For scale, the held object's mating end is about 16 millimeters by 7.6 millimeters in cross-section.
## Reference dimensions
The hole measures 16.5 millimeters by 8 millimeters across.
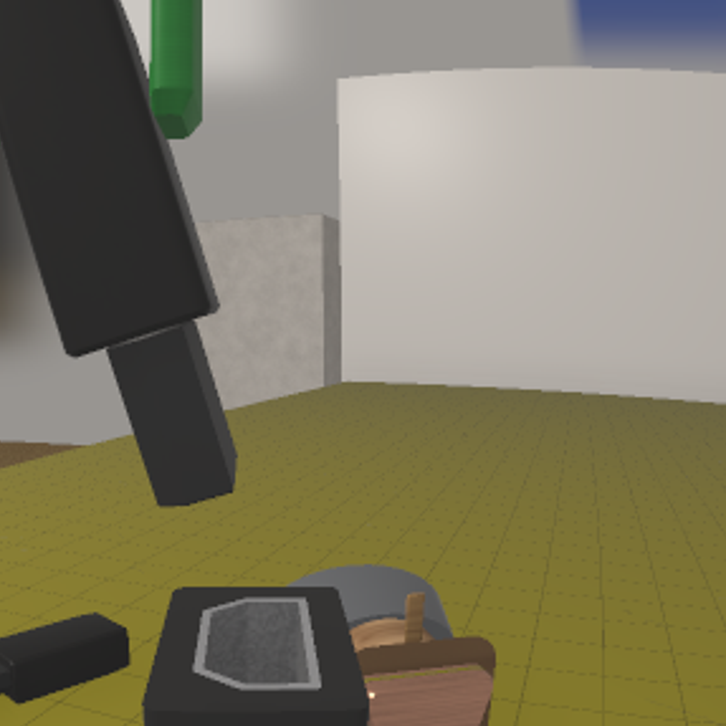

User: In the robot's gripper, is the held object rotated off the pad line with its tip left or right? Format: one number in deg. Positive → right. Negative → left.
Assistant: 16

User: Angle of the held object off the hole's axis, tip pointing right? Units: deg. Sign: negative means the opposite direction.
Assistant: 16

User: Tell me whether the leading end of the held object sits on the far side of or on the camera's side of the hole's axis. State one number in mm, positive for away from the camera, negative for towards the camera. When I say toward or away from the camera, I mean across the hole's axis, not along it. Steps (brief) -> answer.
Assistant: Tip at (200, 483), hole at (255, 638)
Gap along the axis ≈ 9.5 mm
Pushed straight in, it lands at (203, 572)
Its miss has a component of 66.5 px away from the camera
Scale that way ≈ 3.93 px/mm
Offset = 66.5 / 3.93 = 16.9 mm
Answer: 16.9
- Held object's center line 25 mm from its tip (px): (124, 245)
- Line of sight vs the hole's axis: 66°
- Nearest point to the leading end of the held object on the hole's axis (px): (255, 530)
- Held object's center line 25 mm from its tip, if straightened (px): (196, 232)
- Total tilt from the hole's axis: 16°
